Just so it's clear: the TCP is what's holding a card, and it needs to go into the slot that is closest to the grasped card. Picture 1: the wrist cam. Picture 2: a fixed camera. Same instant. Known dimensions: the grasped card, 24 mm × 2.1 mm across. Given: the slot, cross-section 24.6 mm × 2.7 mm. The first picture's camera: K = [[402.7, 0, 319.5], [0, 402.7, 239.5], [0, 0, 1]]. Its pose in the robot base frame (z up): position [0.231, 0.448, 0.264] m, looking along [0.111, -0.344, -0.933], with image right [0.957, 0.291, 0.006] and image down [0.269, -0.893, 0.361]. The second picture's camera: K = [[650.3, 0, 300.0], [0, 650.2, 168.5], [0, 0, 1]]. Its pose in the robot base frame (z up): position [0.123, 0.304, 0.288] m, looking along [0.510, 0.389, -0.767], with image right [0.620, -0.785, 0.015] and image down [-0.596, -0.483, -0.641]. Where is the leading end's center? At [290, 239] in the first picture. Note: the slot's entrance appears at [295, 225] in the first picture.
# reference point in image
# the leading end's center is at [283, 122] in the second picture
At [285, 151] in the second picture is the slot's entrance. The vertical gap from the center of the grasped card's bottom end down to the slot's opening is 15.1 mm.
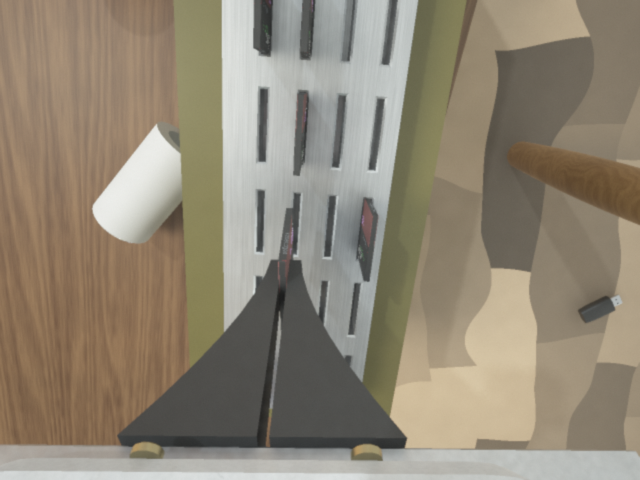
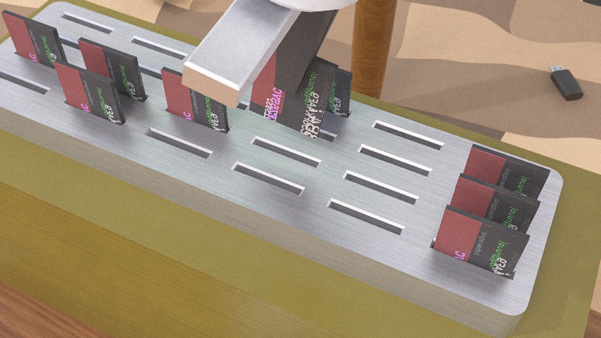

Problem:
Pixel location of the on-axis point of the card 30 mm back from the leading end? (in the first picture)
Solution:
[283, 293]

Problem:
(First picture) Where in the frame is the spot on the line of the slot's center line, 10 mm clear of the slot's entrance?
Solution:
[293, 234]

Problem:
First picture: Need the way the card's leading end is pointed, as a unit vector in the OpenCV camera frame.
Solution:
[-0.01, -0.51, 0.86]

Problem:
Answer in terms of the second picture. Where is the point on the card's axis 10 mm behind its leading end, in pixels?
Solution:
[287, 102]

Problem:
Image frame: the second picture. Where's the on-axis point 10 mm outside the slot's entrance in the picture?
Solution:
[285, 131]

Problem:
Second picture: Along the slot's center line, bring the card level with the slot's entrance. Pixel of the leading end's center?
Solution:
[283, 153]

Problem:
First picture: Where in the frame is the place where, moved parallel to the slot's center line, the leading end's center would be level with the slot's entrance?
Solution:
[292, 224]

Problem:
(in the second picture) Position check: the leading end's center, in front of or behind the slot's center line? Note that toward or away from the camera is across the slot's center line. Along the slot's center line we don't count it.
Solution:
In front

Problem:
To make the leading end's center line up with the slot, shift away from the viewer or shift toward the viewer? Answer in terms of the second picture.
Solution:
Away

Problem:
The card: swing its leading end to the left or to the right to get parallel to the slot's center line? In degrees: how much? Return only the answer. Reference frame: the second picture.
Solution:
Right, 8°

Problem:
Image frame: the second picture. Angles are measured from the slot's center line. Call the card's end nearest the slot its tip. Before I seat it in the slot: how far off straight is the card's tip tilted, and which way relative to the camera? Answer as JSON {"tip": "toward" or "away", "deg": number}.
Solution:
{"tip": "away", "deg": 4}

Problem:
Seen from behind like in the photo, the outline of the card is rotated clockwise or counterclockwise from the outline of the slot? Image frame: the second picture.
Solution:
counterclockwise
